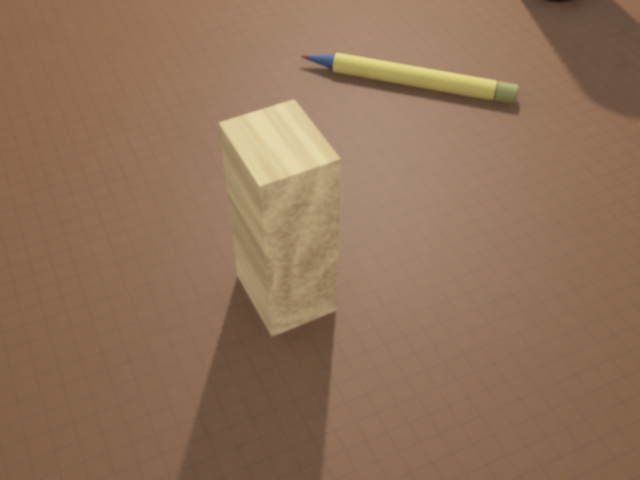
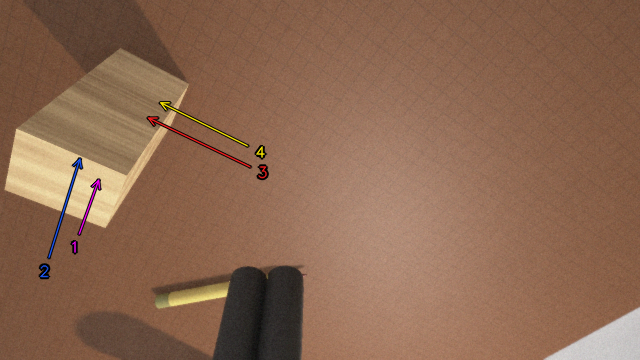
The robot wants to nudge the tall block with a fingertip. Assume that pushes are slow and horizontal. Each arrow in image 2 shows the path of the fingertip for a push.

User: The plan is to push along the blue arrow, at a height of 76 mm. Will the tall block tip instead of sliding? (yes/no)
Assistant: yes
